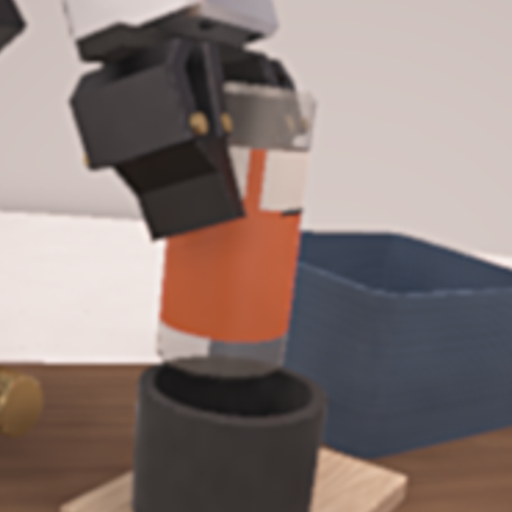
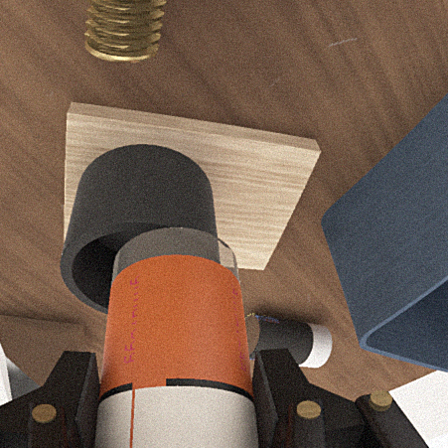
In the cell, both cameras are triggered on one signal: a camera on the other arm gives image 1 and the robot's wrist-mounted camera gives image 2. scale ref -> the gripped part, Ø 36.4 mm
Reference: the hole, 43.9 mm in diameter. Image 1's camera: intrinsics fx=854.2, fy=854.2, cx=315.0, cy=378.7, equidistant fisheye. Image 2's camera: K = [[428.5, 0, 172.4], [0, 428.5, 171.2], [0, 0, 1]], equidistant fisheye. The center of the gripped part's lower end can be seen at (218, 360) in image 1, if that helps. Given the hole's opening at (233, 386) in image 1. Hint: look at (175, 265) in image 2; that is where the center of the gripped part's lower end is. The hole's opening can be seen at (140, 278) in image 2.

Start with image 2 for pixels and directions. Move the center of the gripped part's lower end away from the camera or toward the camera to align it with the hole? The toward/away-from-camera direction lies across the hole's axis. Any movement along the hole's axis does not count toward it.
Away
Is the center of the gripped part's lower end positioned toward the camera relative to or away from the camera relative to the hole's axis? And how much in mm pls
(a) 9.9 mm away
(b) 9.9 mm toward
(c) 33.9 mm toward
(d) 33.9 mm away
b
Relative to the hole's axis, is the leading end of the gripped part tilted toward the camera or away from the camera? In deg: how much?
0°
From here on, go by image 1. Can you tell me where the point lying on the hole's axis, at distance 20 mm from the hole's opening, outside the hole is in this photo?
(241, 314)
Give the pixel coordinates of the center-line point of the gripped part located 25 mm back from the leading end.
(227, 275)
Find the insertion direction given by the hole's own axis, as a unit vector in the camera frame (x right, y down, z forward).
[-0.13, 0.94, 0.32]
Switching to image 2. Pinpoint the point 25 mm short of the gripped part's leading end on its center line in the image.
(176, 337)
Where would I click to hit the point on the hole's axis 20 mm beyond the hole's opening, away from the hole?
(137, 332)
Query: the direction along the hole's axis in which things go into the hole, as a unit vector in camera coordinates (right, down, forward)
[-0.01, -0.62, 0.79]
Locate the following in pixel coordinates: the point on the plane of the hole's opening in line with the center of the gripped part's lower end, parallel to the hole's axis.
(175, 259)
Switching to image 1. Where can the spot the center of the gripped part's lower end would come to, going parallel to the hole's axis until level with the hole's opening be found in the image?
(218, 367)
